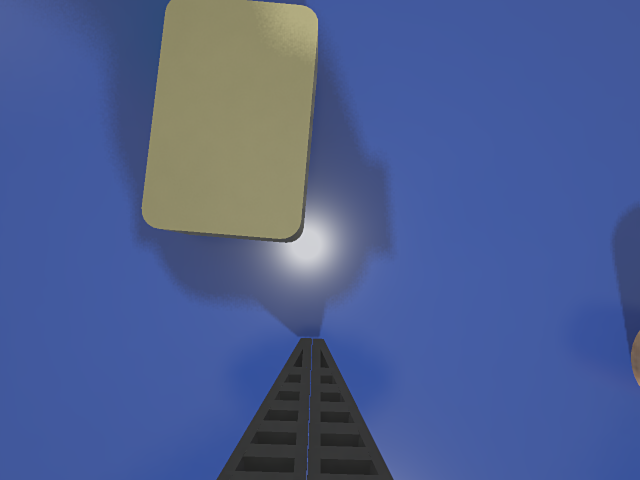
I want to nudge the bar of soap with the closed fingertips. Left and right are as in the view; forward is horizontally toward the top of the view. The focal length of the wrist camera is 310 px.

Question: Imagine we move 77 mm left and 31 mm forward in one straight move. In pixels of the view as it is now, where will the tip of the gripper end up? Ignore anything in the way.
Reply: [115, 269]

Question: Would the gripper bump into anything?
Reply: No.
